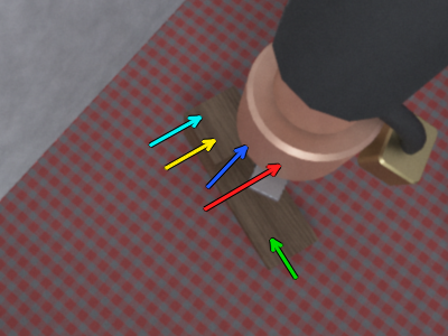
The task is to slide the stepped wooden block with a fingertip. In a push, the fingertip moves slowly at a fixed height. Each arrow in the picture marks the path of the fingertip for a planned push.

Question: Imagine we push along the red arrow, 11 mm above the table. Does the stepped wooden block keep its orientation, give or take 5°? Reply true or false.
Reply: false
